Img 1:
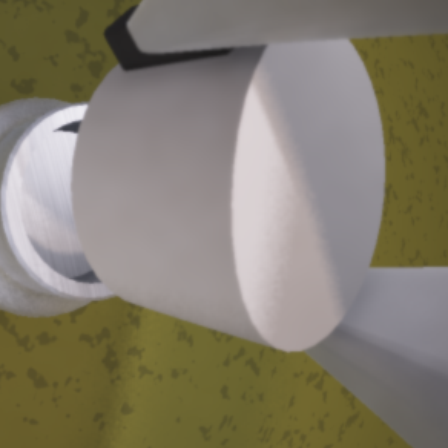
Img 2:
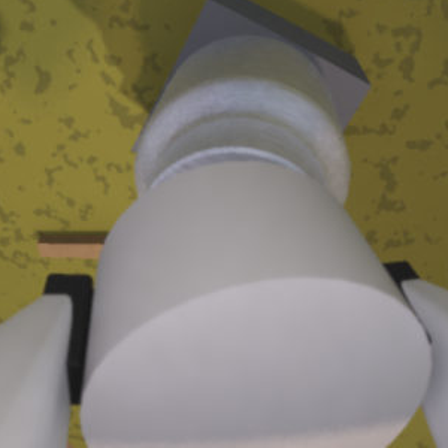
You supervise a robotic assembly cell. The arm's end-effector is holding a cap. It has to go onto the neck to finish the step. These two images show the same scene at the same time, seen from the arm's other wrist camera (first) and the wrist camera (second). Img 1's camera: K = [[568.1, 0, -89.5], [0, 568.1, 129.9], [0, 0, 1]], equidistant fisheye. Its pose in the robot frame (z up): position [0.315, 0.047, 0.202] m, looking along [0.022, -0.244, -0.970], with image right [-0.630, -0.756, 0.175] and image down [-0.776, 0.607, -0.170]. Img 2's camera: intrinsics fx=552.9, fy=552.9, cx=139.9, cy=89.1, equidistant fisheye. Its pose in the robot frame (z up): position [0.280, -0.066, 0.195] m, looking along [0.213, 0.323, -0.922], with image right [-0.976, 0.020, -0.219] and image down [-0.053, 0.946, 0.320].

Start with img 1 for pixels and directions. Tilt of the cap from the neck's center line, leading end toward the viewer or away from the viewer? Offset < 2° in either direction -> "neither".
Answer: Toward
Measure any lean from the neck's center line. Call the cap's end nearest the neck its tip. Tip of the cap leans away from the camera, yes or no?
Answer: No
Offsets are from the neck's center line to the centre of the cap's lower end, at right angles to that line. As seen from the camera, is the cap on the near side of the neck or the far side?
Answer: far
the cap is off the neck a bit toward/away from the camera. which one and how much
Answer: away, 4.6 mm
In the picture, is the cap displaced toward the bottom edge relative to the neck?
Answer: No
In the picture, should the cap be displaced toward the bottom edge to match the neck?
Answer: Yes
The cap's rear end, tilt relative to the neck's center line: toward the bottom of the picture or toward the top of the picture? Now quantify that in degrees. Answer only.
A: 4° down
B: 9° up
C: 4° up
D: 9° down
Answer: D
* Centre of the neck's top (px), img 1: [96, 200]
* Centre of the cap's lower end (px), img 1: [172, 177]
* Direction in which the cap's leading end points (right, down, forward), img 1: [-0.34, 0.02, 0.94]
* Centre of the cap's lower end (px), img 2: [230, 281]
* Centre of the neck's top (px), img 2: [234, 238]
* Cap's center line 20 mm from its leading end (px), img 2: [249, 361]
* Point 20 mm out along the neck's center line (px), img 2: [225, 299]
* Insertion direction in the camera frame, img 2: [0.22, -0.32, 0.92]
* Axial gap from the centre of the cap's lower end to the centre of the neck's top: 20.9 mm
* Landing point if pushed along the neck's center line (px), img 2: [238, 218]
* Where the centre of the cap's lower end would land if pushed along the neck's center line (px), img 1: [113, 187]
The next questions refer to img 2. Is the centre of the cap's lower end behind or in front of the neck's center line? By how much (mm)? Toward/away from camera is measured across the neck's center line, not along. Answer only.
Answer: 5.0 mm in front
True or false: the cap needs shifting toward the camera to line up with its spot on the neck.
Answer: False
